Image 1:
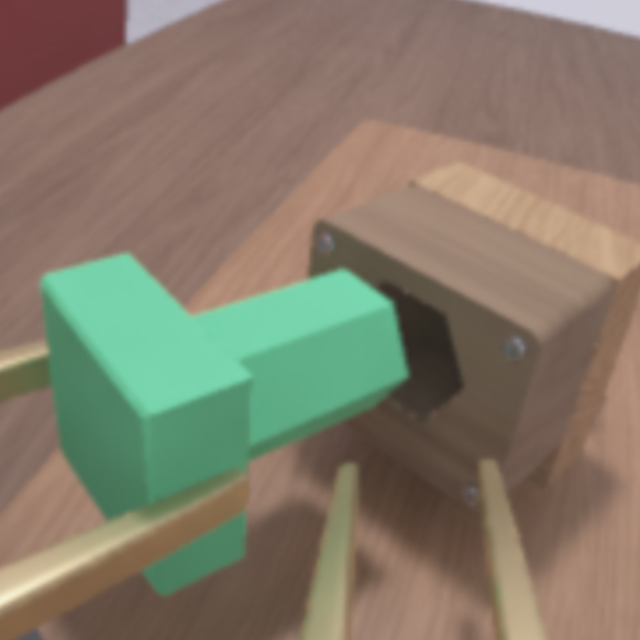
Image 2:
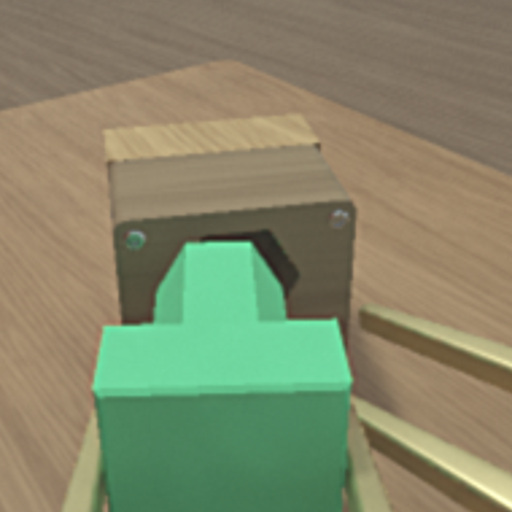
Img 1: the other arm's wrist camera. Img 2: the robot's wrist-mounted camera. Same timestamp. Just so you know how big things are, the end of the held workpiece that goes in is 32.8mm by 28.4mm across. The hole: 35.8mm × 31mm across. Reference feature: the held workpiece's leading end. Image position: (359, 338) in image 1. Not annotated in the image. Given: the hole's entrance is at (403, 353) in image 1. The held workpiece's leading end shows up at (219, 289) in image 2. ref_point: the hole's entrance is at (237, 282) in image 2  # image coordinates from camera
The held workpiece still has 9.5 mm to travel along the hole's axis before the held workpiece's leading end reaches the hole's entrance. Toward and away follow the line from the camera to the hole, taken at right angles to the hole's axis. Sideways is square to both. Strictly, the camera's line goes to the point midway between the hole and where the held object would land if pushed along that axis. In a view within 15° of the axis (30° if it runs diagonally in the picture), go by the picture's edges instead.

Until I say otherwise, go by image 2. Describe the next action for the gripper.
Tilt the held workpiece's back end 8° to the right and 2° away from the viewer, pivoting on its tip. Move the held workpiece 5 mm to the right and 6 mm away from the viewer. Then guide it straight in.
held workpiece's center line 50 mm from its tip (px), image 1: (167, 411)
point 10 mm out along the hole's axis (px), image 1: (376, 369)
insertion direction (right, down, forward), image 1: [0.61, -0.31, 0.73]
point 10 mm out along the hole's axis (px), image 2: (243, 302)
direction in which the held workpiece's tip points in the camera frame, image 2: [-0.01, -0.47, 0.88]
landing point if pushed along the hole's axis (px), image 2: (214, 270)
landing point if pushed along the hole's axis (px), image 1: (385, 324)
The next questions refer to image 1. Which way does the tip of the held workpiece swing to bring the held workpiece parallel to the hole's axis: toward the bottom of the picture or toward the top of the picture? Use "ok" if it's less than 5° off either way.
up
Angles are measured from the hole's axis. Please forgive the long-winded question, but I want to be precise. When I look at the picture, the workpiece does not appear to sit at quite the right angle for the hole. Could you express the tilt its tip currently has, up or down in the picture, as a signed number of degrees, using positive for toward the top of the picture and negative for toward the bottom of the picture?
-7°
